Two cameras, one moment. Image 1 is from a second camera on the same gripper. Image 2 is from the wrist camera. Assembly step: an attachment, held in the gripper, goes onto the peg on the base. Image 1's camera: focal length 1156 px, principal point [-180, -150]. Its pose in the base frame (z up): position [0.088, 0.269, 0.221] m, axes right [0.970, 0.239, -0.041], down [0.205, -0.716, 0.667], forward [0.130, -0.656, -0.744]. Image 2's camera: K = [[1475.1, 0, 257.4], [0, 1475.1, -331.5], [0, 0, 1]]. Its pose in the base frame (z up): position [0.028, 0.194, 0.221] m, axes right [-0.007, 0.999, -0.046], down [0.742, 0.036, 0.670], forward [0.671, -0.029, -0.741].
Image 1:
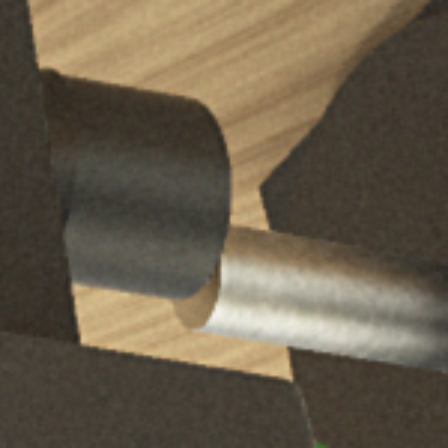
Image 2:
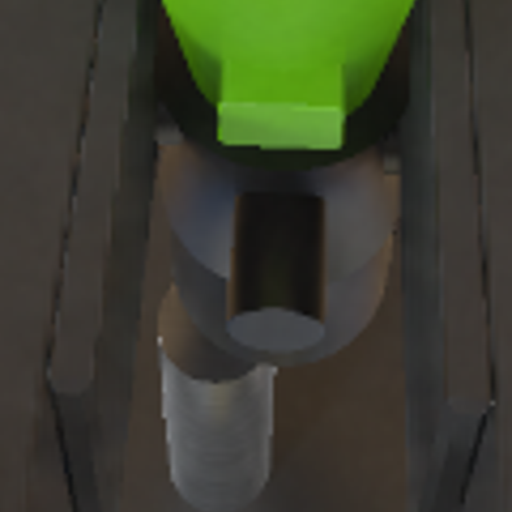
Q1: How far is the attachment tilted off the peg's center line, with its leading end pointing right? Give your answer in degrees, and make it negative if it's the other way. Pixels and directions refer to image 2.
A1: 0
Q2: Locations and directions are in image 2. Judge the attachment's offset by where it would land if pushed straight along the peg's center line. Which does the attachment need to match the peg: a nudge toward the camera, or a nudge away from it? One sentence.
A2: It needs a nudge toward the camera.
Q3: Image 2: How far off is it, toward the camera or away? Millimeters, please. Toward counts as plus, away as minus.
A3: -3.7 mm
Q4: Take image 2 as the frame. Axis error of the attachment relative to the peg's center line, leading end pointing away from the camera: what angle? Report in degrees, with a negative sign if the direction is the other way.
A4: 0
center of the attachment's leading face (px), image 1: [183, 196]
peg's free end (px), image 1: [194, 273]
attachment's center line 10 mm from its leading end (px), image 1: [66, 177]
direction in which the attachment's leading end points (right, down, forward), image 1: [0.97, 0.20, 0.13]
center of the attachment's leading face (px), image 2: [280, 258]
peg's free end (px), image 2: [216, 322]
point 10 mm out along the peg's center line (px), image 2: [215, 257]
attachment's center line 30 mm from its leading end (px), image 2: [285, 26]
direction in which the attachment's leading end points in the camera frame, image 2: [0.00, 0.74, 0.68]
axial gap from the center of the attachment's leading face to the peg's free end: 0.23 cm
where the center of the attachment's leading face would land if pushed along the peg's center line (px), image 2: [279, 272]
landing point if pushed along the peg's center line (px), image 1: [209, 201]
